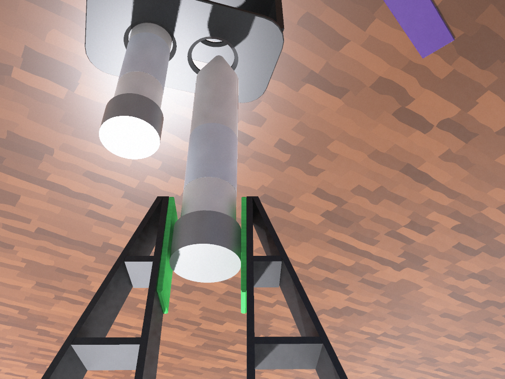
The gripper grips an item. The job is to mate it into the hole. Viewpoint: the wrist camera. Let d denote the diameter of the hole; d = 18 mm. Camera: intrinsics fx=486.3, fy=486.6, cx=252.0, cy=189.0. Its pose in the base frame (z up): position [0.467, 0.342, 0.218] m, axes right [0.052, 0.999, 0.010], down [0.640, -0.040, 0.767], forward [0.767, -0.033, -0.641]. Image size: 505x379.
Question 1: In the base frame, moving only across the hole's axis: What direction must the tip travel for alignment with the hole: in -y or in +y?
-y

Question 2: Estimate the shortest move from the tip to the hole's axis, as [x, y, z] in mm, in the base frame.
[1.0, -2.7, 0.0]

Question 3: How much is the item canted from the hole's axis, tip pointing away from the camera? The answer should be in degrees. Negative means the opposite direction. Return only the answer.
1

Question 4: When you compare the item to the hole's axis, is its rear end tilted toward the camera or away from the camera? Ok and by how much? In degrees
toward, 1°

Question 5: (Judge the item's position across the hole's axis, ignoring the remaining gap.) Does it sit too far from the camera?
No.

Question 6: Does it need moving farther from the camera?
Yes.

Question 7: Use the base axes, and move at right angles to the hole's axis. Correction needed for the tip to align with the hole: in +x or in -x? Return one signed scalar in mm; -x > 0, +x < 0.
-1.0

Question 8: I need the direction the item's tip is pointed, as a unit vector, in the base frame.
[0.02, 0.00, -1.00]

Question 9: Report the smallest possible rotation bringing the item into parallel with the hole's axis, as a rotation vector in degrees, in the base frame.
[0, 1, 0]

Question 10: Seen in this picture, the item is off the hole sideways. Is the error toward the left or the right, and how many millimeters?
Toward the right, 2.5 mm

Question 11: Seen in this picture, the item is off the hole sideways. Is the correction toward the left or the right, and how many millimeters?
Toward the left, 2.5 mm

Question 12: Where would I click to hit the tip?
(218, 59)

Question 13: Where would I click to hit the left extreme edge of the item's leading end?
(213, 59)

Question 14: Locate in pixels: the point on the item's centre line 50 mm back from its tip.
(213, 143)

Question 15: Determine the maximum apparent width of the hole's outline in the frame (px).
43 px

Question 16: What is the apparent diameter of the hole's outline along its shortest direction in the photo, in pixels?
36 px

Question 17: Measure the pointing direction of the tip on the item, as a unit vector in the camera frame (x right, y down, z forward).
[-0.01, -0.75, 0.66]

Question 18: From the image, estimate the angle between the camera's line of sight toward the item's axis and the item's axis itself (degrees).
34°

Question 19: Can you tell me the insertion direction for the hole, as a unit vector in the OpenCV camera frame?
[-0.01, -0.77, 0.64]

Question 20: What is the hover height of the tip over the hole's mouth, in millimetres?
2.3 mm

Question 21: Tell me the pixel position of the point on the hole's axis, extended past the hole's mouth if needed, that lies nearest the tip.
(212, 62)

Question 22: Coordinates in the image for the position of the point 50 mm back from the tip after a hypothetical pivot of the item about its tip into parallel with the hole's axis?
(213, 145)

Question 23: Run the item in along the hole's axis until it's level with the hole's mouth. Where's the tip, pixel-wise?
(219, 56)

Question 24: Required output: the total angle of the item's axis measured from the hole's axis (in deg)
1°

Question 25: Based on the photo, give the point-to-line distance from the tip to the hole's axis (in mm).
2.9 mm
